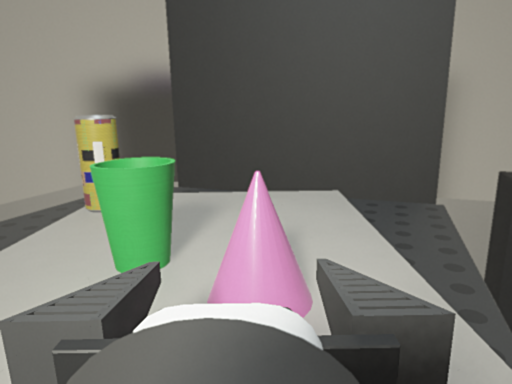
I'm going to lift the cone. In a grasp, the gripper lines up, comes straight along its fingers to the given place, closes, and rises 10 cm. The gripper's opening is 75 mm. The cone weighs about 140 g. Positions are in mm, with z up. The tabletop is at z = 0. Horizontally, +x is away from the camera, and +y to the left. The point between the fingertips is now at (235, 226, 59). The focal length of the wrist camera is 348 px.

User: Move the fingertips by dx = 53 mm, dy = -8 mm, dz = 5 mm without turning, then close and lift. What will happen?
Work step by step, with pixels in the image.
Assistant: Open fingertips: (195, 226) and (315, 223)
Their height above the table: 65 mm
Way in: clear.
Between the pads: nothing. They close 10 mm short of it.
Answer: The fingers miss it, and close on air.

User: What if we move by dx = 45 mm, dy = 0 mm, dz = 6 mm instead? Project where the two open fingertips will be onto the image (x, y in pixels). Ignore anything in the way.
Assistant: (179, 229) and (303, 226)

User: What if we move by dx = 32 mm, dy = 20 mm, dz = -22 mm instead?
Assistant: (143, 282) and (271, 280)

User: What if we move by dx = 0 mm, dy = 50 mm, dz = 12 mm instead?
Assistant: (52, 251) and (210, 248)

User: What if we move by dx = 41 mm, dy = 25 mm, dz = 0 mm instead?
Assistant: (136, 242) and (262, 240)

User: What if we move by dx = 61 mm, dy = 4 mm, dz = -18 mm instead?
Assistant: (181, 256) and (293, 254)

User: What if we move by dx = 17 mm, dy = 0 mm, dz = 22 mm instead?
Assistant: (166, 217) and (311, 214)

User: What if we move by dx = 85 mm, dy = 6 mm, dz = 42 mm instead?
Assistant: (179, 162) and (287, 160)
